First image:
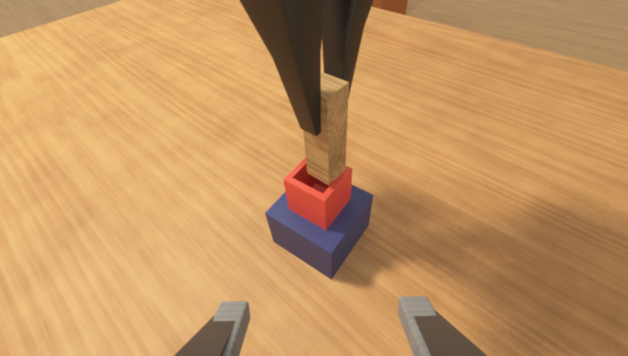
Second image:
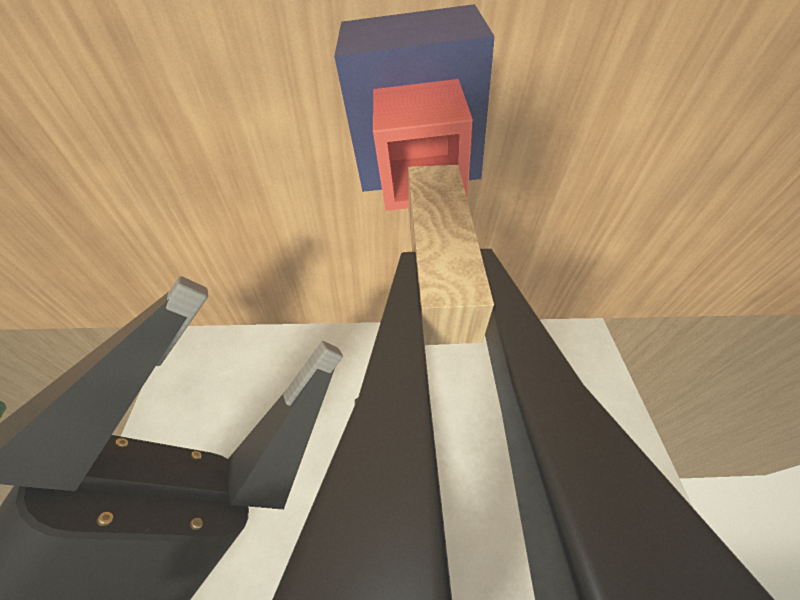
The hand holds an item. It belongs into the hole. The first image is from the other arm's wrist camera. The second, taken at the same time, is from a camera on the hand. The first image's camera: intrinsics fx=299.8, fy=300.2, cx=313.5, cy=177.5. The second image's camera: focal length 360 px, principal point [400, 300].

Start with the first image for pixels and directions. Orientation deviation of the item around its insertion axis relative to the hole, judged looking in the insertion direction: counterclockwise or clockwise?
clockwise

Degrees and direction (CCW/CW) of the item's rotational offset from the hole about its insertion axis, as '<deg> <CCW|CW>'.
4 CW

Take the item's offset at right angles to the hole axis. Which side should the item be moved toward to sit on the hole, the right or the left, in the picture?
left

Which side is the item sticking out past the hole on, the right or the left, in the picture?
right

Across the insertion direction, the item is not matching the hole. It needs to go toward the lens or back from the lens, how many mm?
Back from the lens, 1.1 mm.

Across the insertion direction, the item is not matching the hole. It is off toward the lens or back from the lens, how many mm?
Toward the lens, 1.1 mm.
